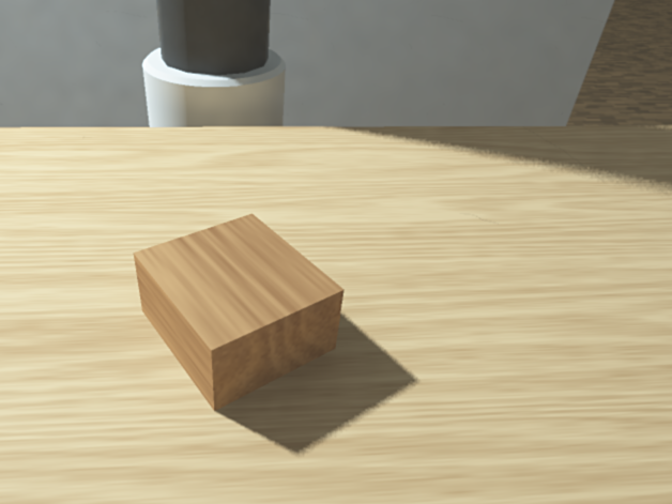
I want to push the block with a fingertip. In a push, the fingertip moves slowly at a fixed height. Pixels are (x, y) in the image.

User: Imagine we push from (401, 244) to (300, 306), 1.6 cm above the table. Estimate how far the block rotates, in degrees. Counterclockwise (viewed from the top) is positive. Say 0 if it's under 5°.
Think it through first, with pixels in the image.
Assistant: In the image, it goes mostly left.
The center of mass is at (235, 301). Projected to the push's height, it's at (235, 291).
The push's line passes below the center of mass.
Pushing left, below the center of mass, turns it clockwise.
Answer: -19
